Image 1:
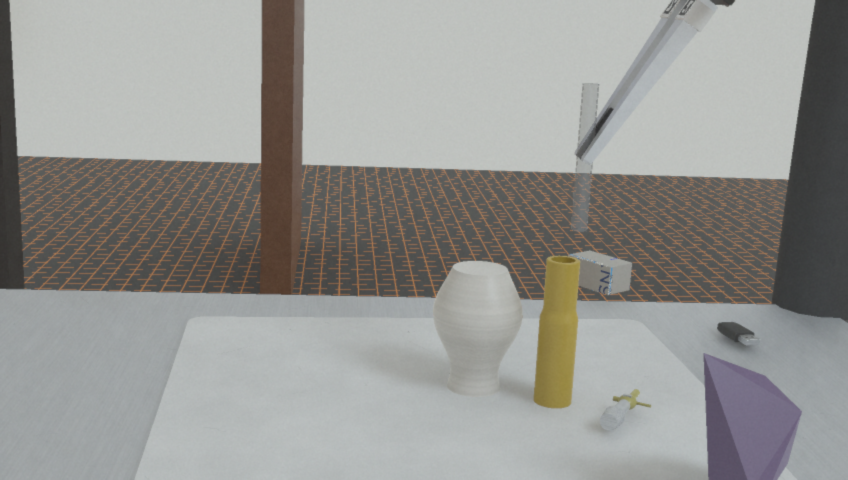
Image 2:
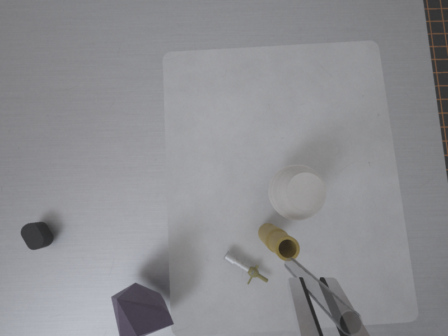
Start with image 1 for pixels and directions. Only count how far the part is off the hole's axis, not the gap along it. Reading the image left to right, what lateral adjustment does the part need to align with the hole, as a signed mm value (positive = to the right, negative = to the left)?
-8.1 mm
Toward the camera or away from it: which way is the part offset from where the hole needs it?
Toward
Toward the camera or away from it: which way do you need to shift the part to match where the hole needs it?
Away
